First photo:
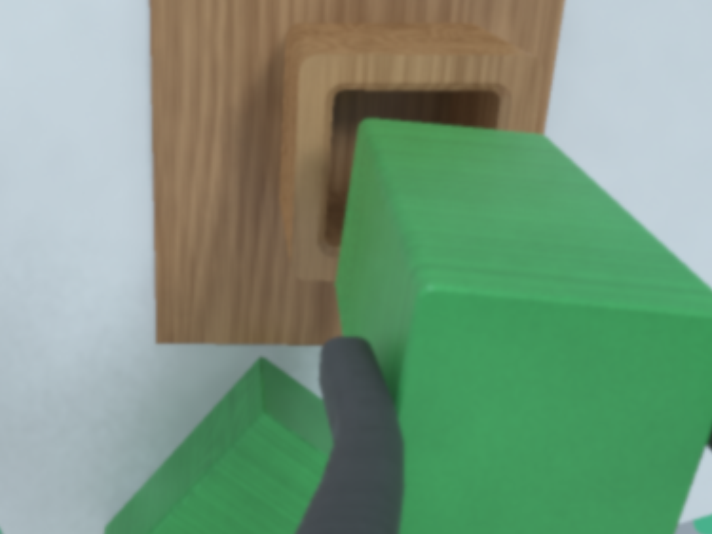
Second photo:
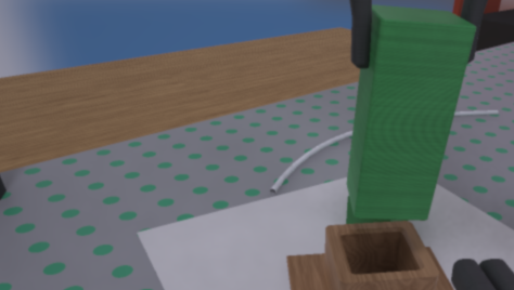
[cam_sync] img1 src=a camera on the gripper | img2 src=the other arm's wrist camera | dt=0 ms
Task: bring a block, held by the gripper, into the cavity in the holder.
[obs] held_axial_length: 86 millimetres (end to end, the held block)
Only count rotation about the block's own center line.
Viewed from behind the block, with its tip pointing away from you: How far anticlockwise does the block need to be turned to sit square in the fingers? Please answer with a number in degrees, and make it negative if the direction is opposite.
4

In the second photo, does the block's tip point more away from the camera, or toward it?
Away
